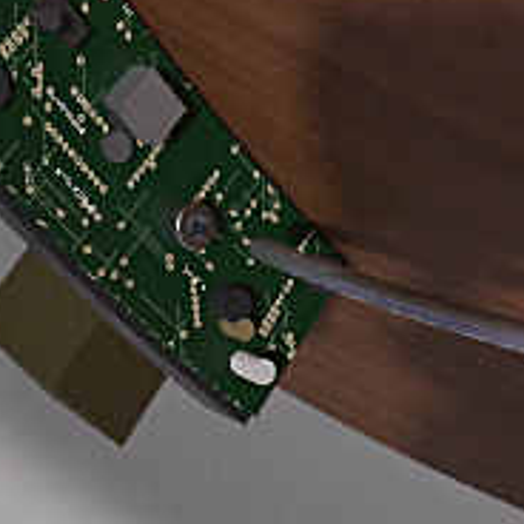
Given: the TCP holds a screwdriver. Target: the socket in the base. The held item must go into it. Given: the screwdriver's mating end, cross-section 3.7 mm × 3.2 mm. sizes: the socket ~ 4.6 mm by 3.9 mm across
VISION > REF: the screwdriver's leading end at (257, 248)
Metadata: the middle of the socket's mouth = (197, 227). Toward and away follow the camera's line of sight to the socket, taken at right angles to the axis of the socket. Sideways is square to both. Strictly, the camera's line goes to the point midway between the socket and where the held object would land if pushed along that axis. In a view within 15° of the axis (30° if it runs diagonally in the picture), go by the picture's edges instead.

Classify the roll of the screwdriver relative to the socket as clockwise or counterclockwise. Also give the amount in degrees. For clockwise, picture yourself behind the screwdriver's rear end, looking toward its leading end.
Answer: Can't tell exactly from this view: somewhere between 25° clockwise and 9° counterclockwise. I'd look again from closer, or from another side.

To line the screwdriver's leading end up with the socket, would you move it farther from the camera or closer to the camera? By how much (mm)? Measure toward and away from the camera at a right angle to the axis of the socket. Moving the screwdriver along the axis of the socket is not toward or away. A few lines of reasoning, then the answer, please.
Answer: Leading end at (257, 248), socket at (197, 227)
Gap along the axis ≈ 14.4 mm
Pushed straight in, it lands at (206, 232)
Its miss has a component of 9.6 px farther from the camera
Scale that way ≈ 5.21 px/mm
Offset = 9.6 / 5.21 = 1.8 mm
Answer: 1.8 mm closer

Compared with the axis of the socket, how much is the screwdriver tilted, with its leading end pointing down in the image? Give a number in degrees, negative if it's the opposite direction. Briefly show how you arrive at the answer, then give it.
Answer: Leading end at (257, 248)
30 mm back along its center line: (387, 295)
If it were straight, that would be at (389, 283)
The difference has a component of 11.8 px down in the image
At about 7.35 px/mm, that's 11.8 / 7.35 = 1.6 mm
Its rear end leans asin(1.6 / 30) = 3° that way, so its leading end points up in the image
Answer: -3

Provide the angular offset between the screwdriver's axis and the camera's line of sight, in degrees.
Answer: 37

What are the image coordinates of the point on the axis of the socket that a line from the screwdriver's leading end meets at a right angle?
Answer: (247, 243)
